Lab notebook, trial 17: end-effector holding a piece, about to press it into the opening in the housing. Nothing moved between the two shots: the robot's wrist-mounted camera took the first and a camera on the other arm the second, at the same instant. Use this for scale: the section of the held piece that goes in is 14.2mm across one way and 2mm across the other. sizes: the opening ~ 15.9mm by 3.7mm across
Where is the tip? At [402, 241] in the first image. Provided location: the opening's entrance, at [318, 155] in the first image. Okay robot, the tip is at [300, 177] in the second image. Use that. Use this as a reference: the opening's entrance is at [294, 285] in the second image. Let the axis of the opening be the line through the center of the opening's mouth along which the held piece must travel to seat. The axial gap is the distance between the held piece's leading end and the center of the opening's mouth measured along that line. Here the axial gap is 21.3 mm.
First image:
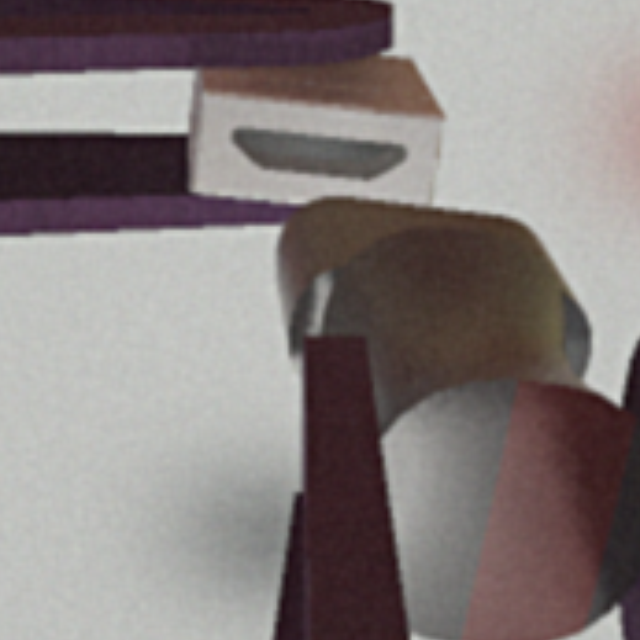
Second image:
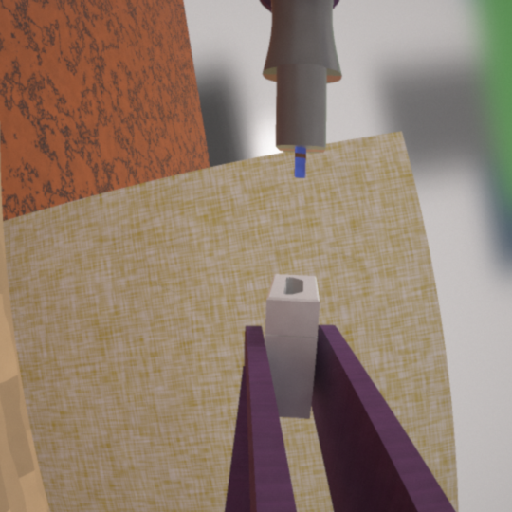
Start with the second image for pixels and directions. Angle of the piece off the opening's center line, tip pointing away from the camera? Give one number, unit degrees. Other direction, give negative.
0
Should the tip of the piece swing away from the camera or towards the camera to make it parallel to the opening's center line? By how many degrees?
0 degrees
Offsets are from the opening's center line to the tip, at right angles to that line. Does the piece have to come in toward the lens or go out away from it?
in
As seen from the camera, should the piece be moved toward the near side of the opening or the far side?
near
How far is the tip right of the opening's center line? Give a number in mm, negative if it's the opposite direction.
0.4
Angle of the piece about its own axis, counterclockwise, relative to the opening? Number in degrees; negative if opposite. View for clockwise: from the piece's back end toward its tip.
-1
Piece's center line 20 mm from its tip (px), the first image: [439, 336]
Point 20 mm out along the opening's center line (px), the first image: [339, 225]
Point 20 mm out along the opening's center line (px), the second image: [298, 184]
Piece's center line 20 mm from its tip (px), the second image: [302, 82]
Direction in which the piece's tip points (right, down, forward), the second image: [-0.02, 0.98, 0.20]
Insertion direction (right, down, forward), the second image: [-0.02, 0.98, 0.20]
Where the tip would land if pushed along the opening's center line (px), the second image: [296, 280]
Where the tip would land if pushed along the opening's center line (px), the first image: [373, 165]
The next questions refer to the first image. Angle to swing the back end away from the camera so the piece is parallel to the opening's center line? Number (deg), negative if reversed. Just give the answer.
0
